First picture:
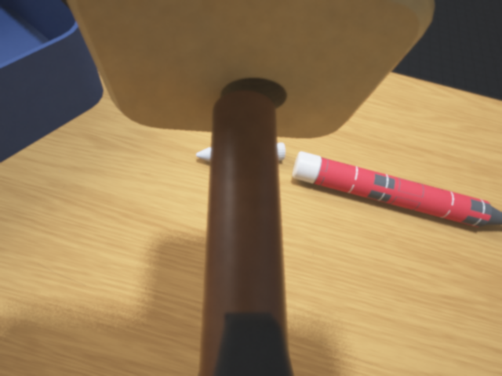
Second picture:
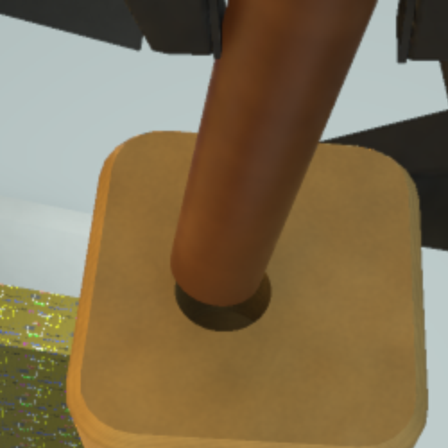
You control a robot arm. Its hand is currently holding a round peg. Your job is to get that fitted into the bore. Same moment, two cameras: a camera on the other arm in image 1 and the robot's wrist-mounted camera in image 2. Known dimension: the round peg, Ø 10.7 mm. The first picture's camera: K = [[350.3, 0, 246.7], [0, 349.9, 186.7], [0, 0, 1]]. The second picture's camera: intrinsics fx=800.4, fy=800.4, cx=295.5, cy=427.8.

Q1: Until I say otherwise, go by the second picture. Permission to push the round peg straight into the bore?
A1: No. Swing the round peg's rear end 11° left, pivoting on its leading end. Shift the round peg 1.0 mm right and 1.5 mm toward the camera. Then slide it straight in.
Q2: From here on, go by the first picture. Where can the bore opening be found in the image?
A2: (253, 97)
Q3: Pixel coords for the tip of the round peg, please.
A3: (244, 105)
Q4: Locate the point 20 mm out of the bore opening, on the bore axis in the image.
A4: (252, 211)
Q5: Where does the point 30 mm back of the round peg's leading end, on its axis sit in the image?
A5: (244, 282)
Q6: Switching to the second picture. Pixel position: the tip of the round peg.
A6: (214, 273)
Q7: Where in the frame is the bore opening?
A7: (223, 290)
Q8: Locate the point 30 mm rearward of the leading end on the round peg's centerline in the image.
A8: (278, 71)
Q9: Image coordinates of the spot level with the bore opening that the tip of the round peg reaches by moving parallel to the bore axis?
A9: (214, 278)
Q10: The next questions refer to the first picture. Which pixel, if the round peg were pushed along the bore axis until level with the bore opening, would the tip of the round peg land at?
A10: (244, 99)
